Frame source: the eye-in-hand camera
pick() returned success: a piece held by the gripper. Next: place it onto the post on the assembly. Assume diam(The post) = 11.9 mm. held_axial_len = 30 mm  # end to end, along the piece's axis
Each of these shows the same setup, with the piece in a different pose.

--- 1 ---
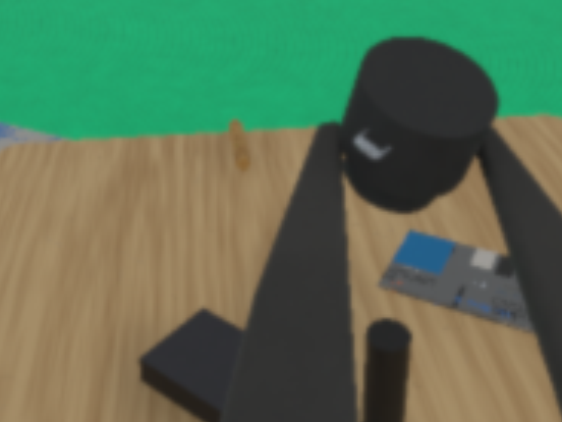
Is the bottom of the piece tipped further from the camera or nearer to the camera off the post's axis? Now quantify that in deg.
further, 16 degrees

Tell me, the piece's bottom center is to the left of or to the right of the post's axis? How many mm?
left, 2 mm

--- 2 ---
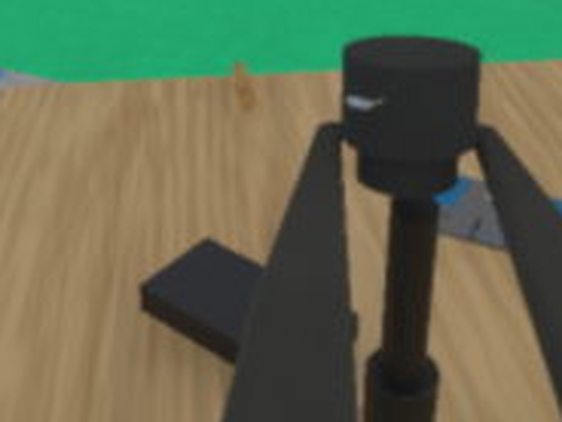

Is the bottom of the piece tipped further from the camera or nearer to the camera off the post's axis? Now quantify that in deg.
nearer, 10 degrees

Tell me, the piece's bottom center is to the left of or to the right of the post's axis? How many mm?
left, 2 mm
